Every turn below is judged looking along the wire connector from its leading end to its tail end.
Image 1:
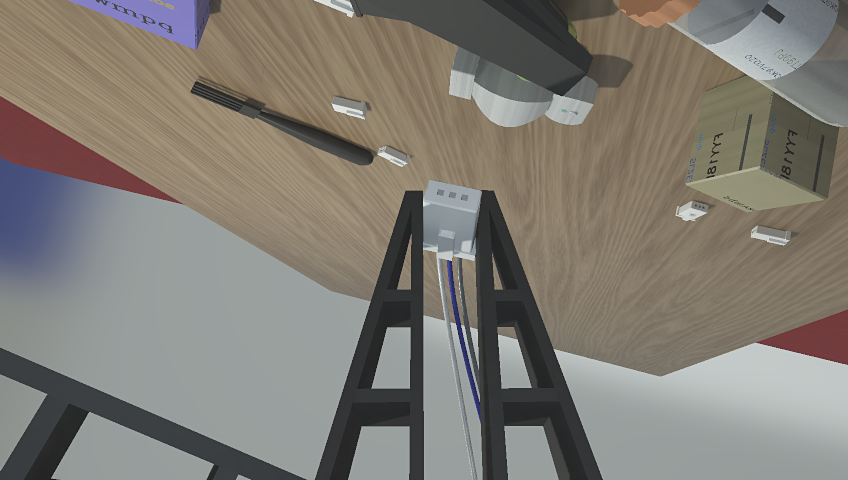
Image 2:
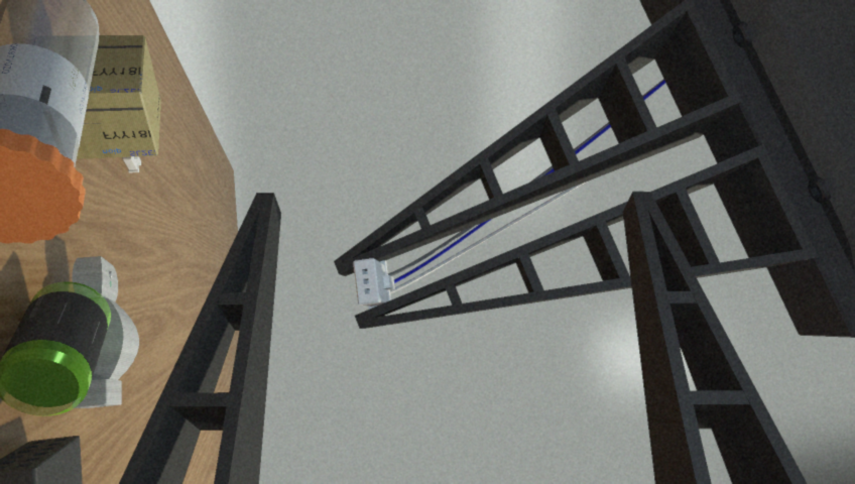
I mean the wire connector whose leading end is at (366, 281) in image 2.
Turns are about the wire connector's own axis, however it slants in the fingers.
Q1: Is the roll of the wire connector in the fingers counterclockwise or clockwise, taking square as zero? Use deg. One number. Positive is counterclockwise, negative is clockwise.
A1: -14
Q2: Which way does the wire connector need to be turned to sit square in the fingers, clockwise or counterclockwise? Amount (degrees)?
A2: 14° counterclockwise
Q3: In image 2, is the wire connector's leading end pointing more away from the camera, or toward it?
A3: Toward
